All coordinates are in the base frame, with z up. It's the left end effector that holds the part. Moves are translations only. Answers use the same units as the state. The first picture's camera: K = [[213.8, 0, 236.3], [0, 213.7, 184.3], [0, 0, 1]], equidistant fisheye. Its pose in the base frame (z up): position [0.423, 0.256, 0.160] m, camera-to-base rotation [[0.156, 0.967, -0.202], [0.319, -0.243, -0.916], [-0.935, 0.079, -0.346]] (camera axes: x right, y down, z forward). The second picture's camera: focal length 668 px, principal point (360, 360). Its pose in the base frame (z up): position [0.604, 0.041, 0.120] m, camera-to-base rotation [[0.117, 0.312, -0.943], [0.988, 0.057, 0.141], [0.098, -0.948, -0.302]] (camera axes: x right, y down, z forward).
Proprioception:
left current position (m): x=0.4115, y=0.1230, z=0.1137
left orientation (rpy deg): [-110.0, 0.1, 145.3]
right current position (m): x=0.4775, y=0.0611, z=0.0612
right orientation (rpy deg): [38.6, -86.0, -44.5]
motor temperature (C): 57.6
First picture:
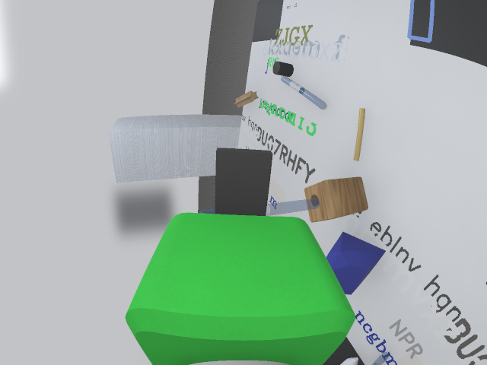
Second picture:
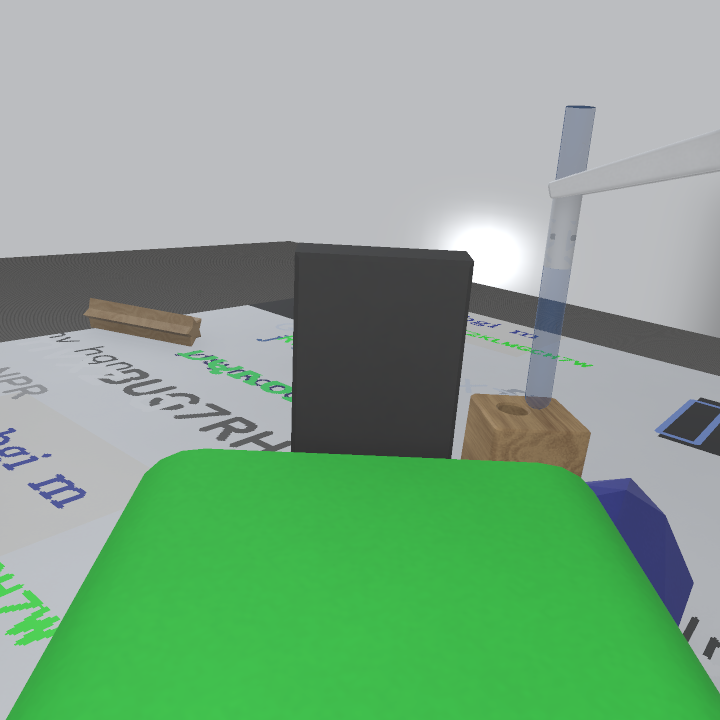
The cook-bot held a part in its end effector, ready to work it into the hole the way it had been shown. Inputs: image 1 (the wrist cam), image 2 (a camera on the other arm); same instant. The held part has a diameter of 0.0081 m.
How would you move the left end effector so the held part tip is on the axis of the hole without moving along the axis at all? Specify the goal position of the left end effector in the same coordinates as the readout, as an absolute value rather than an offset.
x=0.4088, y=0.1165, z=0.1137
